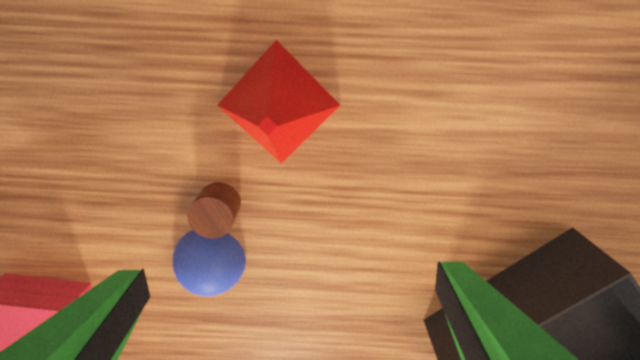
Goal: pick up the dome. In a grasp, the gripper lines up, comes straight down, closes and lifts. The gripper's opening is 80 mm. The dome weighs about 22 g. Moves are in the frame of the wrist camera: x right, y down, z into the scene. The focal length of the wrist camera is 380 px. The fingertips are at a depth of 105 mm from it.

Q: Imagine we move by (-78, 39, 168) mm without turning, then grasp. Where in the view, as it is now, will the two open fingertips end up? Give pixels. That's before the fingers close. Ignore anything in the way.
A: (145, 273) and (256, 270)

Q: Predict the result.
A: It's held firmly, and lifts cleanly.

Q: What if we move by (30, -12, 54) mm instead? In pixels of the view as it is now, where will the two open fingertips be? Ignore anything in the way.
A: (277, 218) and (469, 213)

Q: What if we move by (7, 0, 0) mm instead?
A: (172, 282) and (460, 275)

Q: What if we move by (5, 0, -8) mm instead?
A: (155, 291) and (466, 283)

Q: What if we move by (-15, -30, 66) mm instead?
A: (181, 177) and (358, 172)
